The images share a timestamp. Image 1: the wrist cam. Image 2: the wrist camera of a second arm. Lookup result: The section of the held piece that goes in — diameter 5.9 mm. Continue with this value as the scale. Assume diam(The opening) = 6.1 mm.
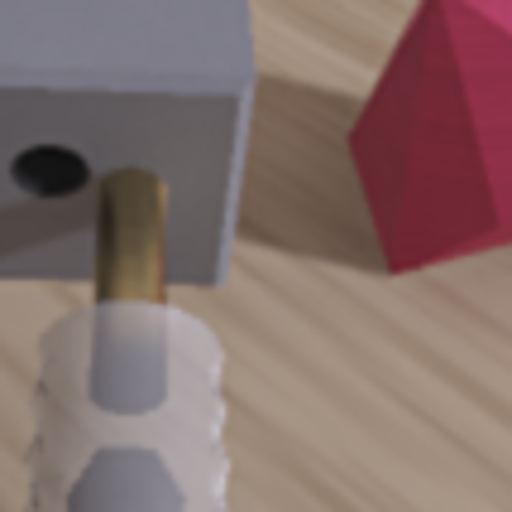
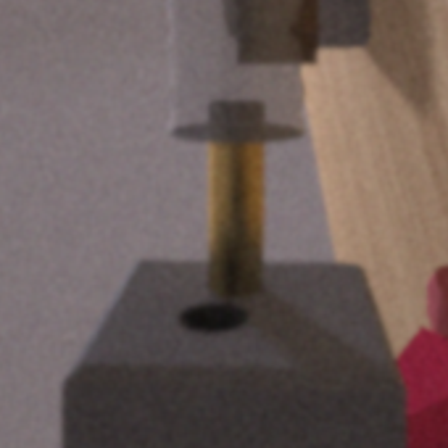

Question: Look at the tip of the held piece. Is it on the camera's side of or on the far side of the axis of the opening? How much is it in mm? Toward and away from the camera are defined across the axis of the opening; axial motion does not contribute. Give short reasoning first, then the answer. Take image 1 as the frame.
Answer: Image 1: tip at (131, 189), opening at (50, 172)
Image 2: tip at (235, 287), opening at (213, 317)
Let g be the gap along the axis, d the offset away from image 1's camera, and s the offset to the right in image 1
s ≈ 7.1 mm
In image 1 it looks 0.9 mm out along the axis: 0.76 g + 0.65 d - 0.03 s = 0.9
In image 2 it looks 2.3 mm across the axis (right is positive): 0.99 d + 0.1 s = 2.3
Solving: g = 0.1 mm, d = 1.6 mm
Answer: 1.6 mm to the far side
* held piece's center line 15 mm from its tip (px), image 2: (236, 144)
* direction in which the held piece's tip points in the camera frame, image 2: [-0.01, 1.00, 0.04]
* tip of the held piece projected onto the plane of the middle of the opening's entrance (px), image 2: (235, 288)
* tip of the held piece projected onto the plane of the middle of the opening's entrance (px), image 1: (131, 187)
